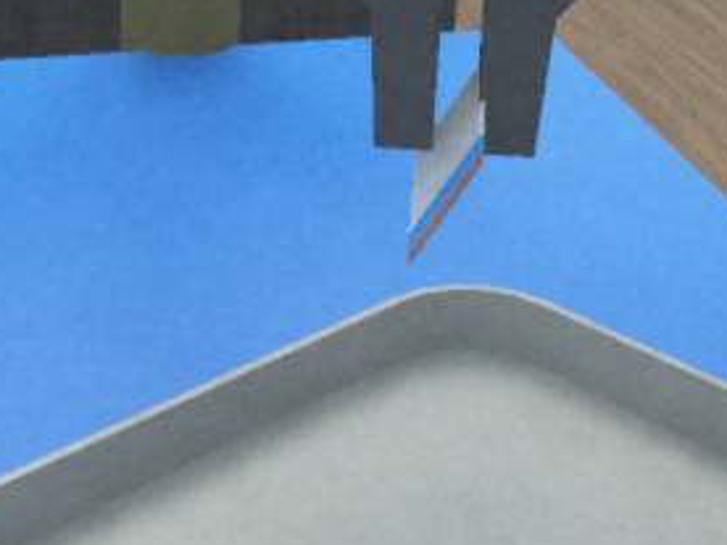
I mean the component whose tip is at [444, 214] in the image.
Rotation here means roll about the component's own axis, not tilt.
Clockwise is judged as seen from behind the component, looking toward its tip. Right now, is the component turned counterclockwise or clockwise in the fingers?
Counterclockwise
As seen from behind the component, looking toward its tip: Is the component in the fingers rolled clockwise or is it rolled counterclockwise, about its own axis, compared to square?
Counterclockwise
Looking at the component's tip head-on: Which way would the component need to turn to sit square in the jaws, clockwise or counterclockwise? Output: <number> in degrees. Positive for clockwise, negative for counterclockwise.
-28
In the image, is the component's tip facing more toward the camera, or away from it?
Toward
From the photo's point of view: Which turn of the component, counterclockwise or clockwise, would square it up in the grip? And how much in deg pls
Counterclockwise, 28°
